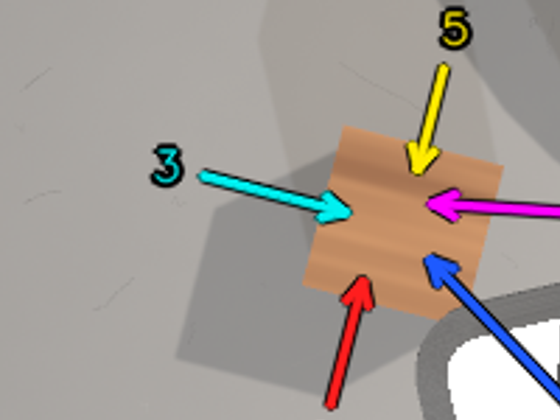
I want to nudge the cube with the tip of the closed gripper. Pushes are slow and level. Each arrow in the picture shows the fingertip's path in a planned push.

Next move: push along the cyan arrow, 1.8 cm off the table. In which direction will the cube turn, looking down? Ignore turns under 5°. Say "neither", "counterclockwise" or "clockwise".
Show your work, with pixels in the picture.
The push goes from (203, 176) to (345, 212).
In the picture, it goes mostly right.
The center of mass is at (406, 229).
The push's line passes through the center of mass.
Pushing right, through the center of mass, slides it with almost no turn.
Answer: neither
